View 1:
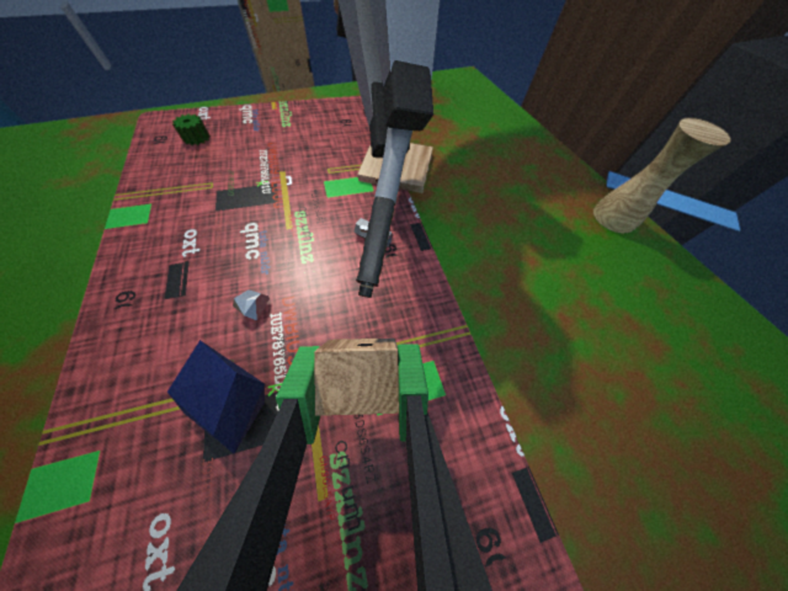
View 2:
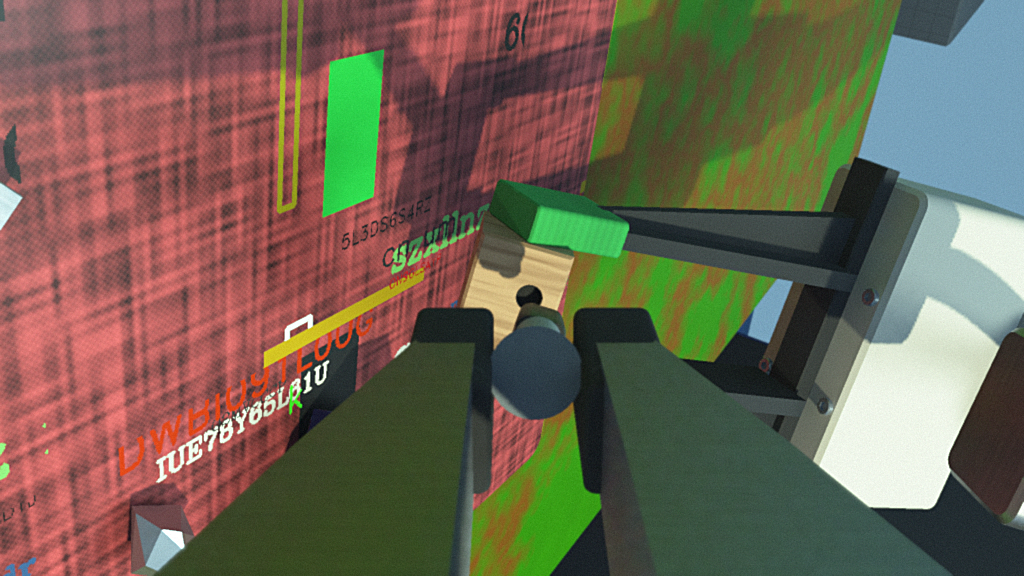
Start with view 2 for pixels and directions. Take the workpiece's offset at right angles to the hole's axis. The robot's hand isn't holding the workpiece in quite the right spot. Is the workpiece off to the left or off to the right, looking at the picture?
It's off to the right.

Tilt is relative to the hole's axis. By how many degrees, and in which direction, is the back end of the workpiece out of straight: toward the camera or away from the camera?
14°, toward the camera

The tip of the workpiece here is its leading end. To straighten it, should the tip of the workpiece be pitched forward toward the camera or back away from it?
The tip should be pitched forward toward the camera.
